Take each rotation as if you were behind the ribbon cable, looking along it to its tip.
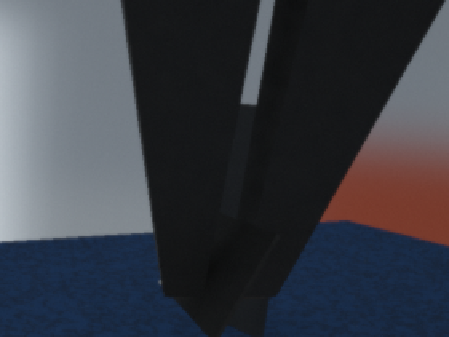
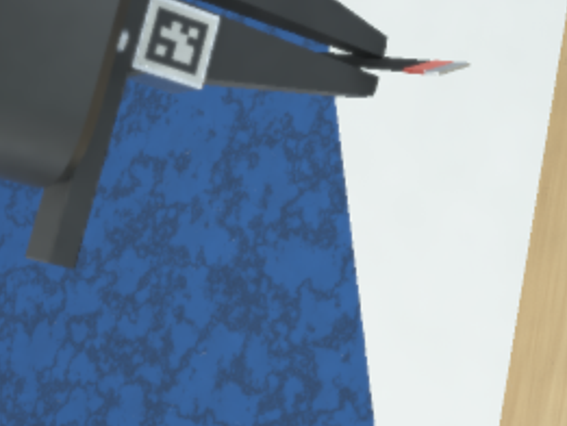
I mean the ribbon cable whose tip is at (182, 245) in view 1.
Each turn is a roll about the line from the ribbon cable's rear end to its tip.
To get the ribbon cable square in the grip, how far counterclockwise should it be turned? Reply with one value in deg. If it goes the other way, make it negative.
27.3
